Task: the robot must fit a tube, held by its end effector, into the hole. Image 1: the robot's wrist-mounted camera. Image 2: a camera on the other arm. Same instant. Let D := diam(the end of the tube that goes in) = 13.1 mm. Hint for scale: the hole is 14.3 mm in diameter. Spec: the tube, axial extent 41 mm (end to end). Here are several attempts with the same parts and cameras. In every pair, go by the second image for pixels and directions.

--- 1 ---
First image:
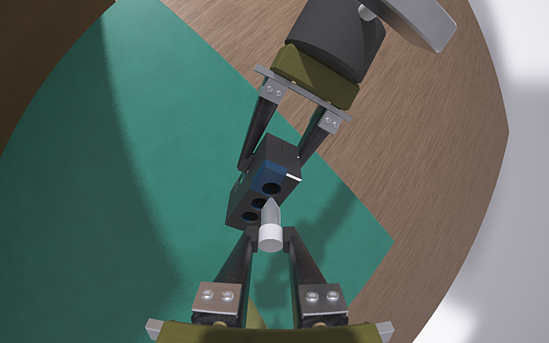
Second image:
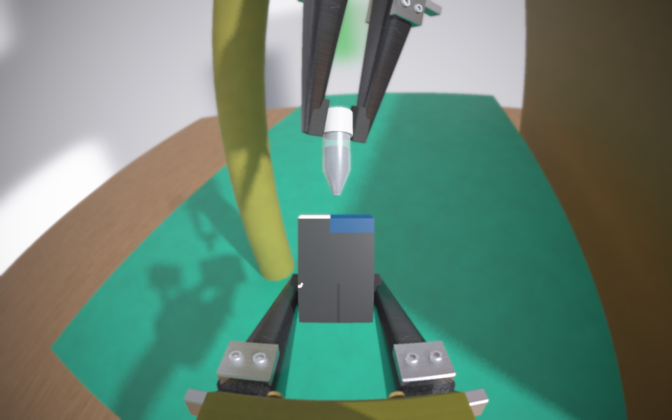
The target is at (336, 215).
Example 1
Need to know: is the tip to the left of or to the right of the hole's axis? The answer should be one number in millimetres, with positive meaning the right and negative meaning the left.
0.0

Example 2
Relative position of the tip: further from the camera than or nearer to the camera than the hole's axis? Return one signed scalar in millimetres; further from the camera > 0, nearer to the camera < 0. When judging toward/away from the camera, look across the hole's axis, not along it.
0.0

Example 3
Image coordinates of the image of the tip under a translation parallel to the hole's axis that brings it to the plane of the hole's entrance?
(336, 215)

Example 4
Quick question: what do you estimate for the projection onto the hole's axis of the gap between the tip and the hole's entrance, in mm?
9.5

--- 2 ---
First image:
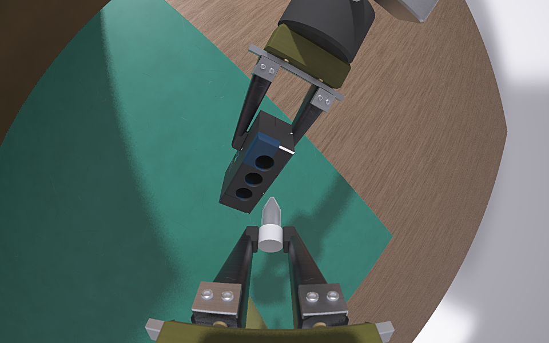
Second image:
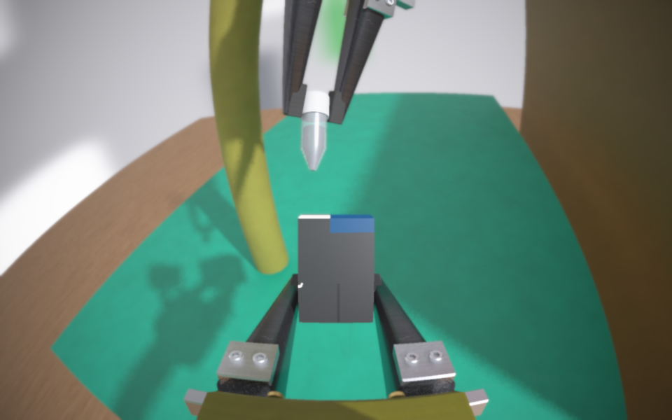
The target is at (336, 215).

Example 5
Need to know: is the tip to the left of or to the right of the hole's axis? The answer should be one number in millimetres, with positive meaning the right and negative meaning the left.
-11.6

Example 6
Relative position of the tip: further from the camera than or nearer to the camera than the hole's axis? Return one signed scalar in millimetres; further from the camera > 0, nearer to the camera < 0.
10.1

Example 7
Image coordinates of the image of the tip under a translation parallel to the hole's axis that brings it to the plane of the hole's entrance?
(312, 216)

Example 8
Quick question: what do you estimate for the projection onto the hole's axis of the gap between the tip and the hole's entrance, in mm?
23.3

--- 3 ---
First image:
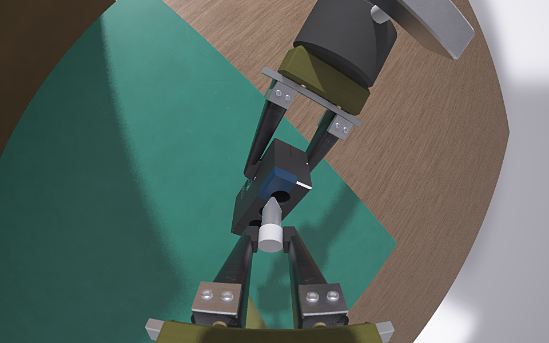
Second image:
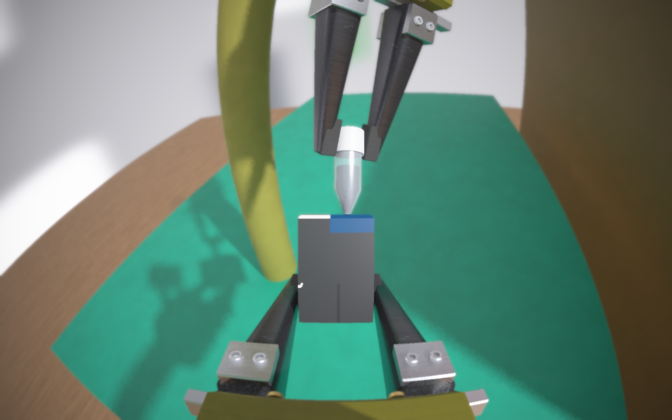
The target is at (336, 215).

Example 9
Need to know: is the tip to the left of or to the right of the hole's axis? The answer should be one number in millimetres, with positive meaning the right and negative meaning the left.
5.0

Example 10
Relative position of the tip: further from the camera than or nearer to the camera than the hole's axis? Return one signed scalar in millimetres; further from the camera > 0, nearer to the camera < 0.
2.2

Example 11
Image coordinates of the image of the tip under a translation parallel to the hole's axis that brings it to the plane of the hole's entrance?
(347, 216)

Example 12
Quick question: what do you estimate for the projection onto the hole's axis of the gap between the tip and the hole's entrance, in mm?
0.8
